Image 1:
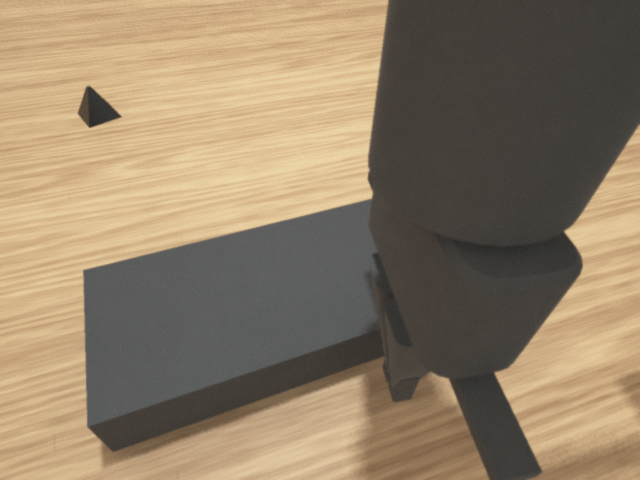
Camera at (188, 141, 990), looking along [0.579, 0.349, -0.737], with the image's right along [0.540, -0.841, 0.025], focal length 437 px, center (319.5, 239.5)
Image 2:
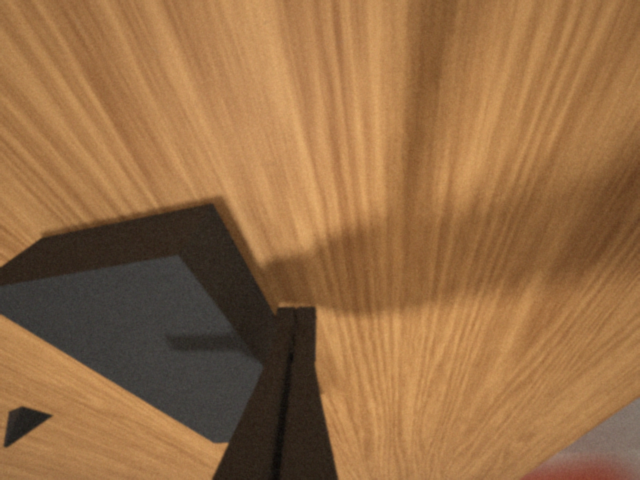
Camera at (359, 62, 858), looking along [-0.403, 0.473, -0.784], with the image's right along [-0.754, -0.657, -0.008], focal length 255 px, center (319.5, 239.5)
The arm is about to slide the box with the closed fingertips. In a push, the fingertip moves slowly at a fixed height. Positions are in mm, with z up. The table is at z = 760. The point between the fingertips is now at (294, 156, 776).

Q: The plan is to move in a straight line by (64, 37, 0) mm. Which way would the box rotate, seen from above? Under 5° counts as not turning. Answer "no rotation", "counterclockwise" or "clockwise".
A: counterclockwise
